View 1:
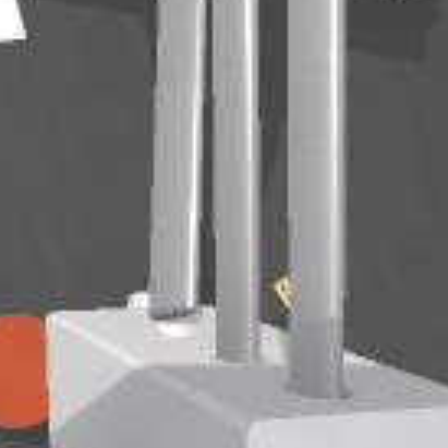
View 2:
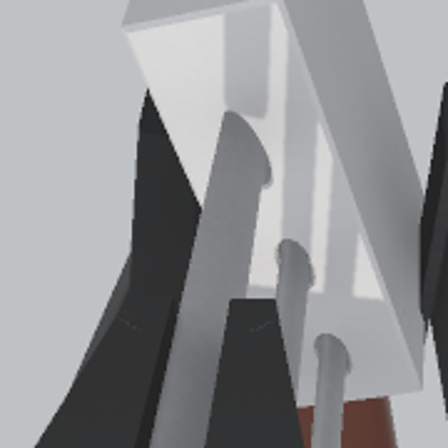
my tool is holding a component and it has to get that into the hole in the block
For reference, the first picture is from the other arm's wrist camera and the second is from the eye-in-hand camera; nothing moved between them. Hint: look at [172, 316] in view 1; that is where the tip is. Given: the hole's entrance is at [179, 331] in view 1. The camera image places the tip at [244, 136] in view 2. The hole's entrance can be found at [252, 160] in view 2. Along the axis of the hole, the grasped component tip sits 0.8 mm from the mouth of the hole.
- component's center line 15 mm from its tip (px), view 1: [177, 153]
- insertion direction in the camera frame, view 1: [0.00, 0.99, 0.16]
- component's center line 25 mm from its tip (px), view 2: [224, 247]
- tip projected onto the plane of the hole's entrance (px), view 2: [245, 131]
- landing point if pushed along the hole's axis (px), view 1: [172, 325]
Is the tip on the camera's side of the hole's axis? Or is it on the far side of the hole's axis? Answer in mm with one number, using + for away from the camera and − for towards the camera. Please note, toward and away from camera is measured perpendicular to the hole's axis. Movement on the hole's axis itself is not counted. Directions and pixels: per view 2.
-3.8
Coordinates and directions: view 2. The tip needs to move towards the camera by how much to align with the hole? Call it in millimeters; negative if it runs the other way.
-3.8
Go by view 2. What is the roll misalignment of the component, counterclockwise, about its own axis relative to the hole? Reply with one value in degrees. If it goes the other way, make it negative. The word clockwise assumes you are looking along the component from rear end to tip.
16
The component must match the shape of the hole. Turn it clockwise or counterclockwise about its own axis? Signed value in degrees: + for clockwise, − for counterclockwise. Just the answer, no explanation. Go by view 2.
16
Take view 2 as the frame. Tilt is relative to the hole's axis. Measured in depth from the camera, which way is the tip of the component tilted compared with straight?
Away from the camera
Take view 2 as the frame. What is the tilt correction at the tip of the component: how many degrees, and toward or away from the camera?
17° toward the camera
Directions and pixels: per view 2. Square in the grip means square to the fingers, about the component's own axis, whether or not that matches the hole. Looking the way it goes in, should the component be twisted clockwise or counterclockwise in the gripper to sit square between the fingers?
It should be twisted clockwise in the gripper.
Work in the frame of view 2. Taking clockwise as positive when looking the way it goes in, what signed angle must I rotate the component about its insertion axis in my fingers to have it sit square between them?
31°
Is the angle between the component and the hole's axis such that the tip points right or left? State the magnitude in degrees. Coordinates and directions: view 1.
3° left
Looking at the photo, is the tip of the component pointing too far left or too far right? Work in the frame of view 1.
It's pointing too far left.
